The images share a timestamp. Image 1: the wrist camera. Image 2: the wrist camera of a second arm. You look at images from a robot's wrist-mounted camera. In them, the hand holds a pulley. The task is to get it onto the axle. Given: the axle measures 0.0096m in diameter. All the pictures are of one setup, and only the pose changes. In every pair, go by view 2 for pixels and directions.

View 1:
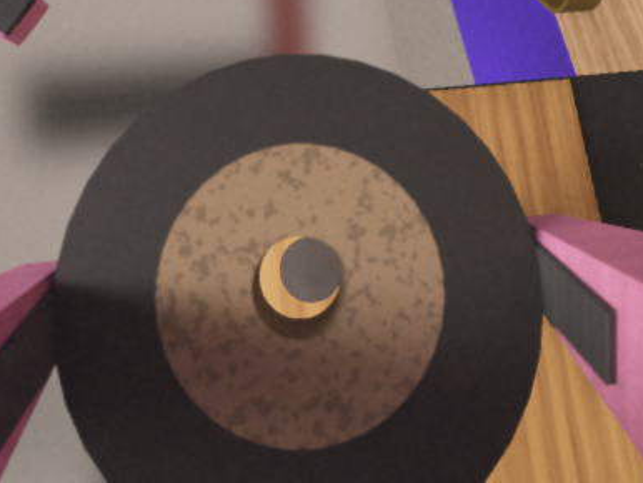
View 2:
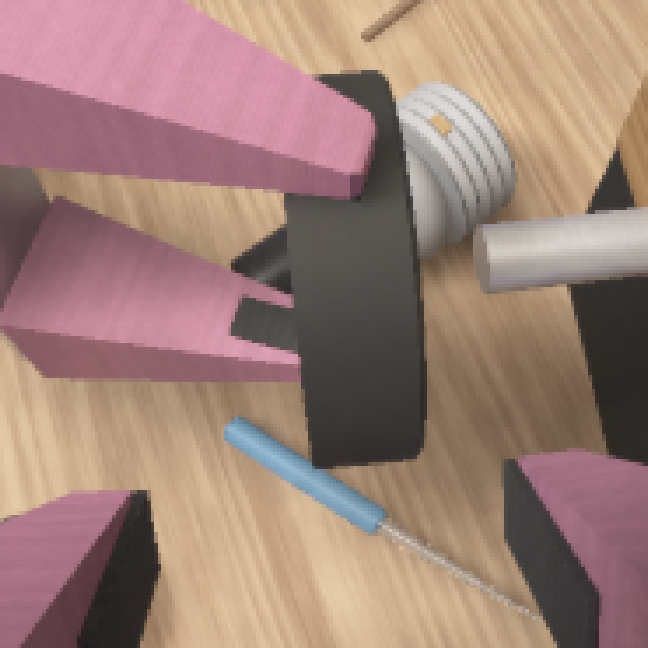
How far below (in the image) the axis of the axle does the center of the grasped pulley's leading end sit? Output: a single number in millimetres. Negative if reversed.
-0.7
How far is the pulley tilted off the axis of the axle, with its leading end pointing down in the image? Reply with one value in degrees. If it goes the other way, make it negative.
1
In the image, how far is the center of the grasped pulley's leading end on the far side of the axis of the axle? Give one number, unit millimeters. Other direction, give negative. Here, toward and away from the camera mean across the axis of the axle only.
-1.3
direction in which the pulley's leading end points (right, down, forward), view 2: [0.99, -0.09, 0.05]

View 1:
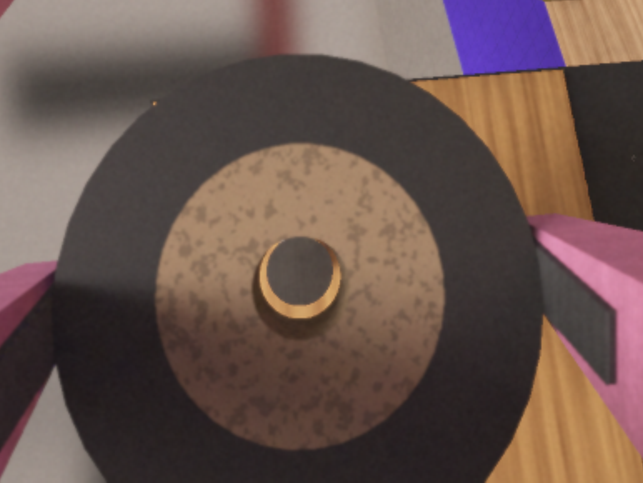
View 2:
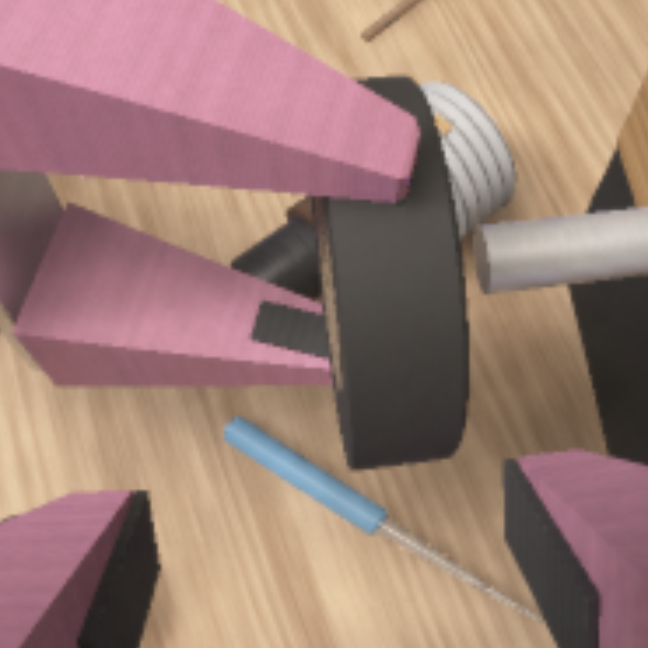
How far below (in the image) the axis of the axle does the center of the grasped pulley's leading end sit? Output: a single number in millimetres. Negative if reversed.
0.0
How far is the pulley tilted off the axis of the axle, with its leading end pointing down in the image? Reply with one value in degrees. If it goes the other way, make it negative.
0
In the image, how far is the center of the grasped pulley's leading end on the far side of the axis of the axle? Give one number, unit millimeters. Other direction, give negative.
0.0
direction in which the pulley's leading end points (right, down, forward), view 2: [0.99, -0.11, 0.08]

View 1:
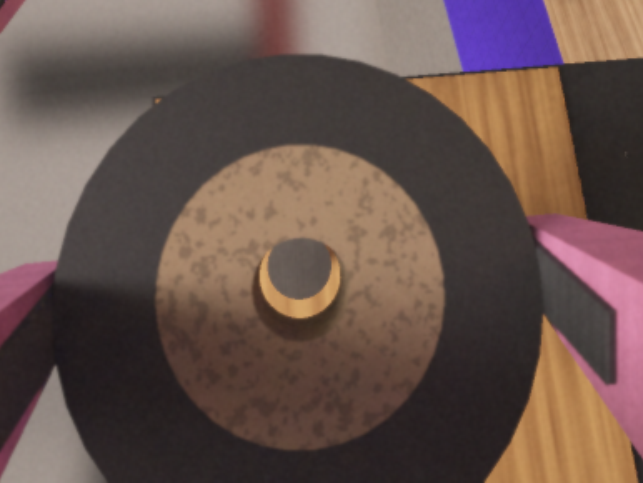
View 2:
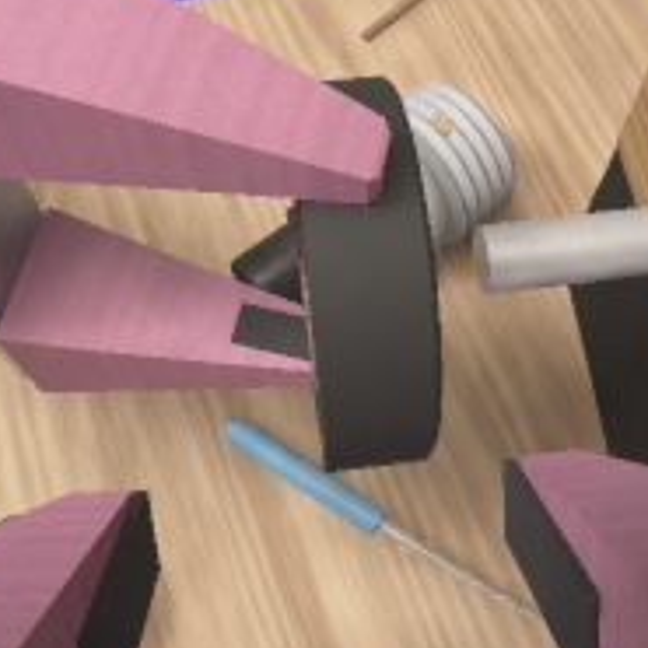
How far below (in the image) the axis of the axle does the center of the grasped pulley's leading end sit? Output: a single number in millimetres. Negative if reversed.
-0.2
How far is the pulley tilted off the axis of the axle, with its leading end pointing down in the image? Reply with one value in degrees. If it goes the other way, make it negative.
0
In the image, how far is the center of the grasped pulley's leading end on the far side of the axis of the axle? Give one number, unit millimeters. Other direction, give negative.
0.1
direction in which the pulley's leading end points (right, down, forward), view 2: [0.99, -0.11, 0.08]
